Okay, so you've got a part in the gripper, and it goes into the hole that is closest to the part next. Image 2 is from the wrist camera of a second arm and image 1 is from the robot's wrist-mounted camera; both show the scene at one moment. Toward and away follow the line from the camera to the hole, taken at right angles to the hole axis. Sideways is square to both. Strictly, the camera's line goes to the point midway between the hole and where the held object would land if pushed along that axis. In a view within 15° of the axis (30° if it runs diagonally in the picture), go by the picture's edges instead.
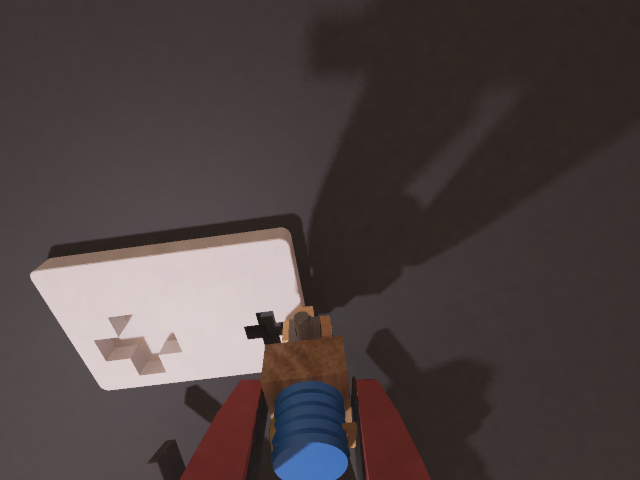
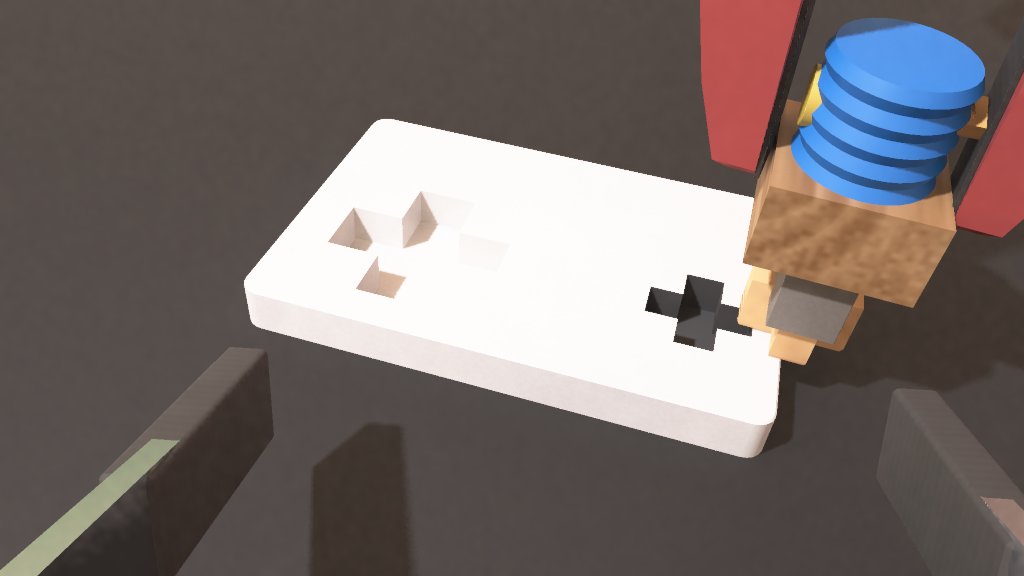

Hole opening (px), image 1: (269,330)
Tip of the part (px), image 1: (307,323)
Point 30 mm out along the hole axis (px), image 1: (260,390)
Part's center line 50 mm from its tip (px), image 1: (310,443)
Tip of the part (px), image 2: (789,326)
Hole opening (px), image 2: (699,311)
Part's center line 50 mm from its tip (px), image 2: (892,91)
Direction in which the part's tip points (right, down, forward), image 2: [-0.08, 0.72, 0.68]
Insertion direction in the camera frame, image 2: [-0.07, 0.75, 0.66]
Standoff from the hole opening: 0.4 mm
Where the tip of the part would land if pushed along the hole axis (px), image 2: (788,327)
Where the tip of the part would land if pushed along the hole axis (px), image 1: (307,323)

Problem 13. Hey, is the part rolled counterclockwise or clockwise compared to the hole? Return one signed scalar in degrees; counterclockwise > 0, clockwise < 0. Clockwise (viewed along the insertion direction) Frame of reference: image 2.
-1.3

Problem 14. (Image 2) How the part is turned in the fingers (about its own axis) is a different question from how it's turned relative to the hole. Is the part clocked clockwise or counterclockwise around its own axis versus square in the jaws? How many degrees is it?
Counterclockwise, 6.7°

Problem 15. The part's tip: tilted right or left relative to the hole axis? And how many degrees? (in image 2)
Left, 1.4°

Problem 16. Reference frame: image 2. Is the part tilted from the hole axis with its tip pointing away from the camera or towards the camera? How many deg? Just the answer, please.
Away, 1.2°

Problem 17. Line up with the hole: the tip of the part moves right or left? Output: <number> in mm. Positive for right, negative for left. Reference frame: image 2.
-16.4

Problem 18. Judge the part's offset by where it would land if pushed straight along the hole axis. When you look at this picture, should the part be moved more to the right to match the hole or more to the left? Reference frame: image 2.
left

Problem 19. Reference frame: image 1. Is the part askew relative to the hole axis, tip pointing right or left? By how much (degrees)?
Left, 1.5°
